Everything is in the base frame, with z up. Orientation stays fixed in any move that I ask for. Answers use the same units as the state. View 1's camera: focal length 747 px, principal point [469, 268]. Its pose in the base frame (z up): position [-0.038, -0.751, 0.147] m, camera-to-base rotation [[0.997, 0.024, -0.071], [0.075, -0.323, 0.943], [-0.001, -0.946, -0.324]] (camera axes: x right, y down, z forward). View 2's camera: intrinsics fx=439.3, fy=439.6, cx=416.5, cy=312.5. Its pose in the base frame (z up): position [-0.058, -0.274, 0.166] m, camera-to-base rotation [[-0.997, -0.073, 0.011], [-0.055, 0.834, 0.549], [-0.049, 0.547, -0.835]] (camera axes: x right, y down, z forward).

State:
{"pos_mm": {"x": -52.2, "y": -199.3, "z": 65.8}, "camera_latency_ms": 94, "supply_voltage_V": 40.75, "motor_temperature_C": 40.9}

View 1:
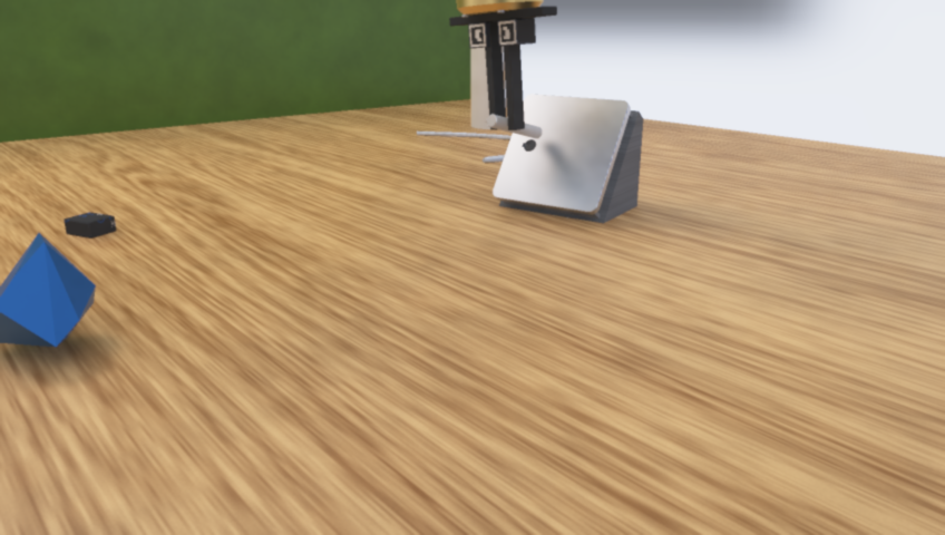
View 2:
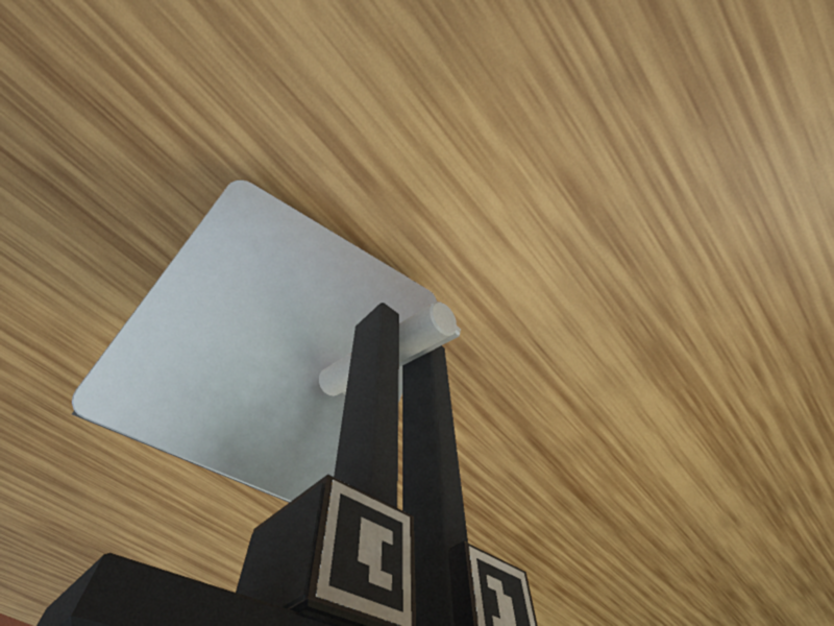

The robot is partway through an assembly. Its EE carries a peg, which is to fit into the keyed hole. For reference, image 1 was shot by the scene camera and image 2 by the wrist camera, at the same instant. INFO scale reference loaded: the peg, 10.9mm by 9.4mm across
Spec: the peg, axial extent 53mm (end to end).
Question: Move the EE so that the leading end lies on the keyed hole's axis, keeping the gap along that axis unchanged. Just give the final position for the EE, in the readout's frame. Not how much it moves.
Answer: {"x": -61.6, "y": -198.6, "z": 59.8}
